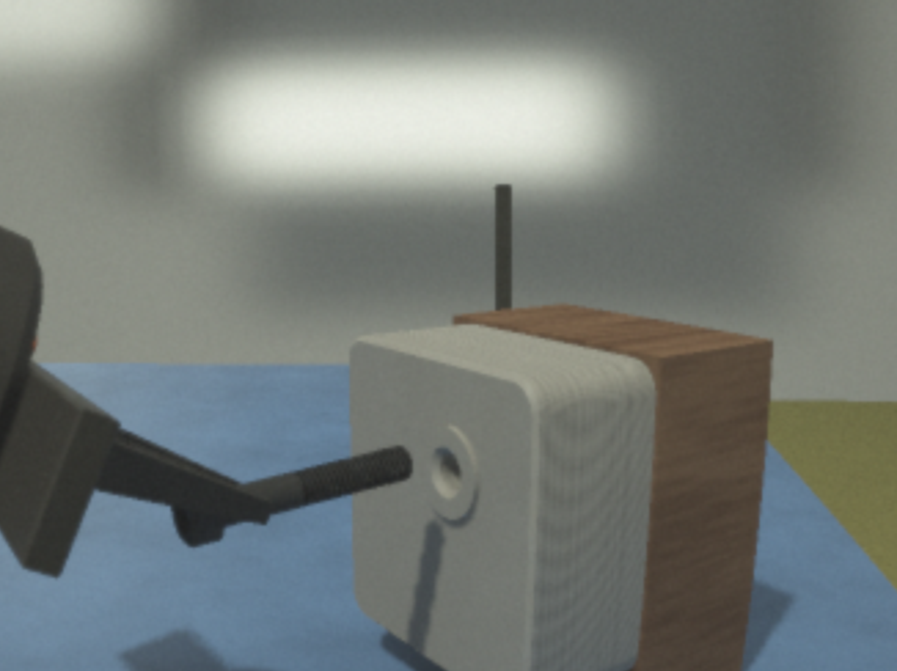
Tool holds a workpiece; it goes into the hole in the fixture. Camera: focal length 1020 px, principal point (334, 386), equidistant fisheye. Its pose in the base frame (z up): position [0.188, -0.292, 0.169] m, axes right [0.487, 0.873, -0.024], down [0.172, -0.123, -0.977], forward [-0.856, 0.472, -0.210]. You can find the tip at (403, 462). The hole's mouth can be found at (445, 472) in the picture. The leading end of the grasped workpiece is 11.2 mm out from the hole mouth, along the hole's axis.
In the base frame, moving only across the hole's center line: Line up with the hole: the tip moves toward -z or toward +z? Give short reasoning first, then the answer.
Move toward the bottom of the picture ≈ 4.1 mm, along [0.34, 0.00, -0.94]
Move away from the viewer ≈ 1.2 mm, along [-0.94, 0.00, -0.34]
z: 4.1 × -0.94 + 1.2 × -0.34 = -4.3 mm
=> -z

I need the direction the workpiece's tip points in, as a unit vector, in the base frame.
[-0.05, 1.00, 0.04]

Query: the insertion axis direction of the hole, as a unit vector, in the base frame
[0.00, 1.00, 0.00]

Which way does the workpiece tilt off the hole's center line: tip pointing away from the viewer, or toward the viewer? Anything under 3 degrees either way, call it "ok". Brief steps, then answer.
If it were straight, the workpiece would be seen about 59° from end-on
It's seen about 57° from end-on
Its back end leans 59 - 57 = 2° toward the viewer, so its tip points away from the viewer
=> ok

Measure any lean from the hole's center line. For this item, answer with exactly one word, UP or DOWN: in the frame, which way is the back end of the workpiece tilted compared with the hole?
DOWN

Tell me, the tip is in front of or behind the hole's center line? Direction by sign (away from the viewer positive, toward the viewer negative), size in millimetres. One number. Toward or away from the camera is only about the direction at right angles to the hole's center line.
-1.2

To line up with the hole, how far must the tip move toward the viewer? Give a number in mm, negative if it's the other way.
-1.2

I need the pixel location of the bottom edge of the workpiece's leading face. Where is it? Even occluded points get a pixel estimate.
(407, 479)

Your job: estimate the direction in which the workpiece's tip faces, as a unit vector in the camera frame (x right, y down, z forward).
[0.85, -0.17, 0.50]

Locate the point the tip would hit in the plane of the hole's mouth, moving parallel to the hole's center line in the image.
(445, 454)

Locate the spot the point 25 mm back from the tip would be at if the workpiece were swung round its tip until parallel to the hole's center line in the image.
(302, 481)
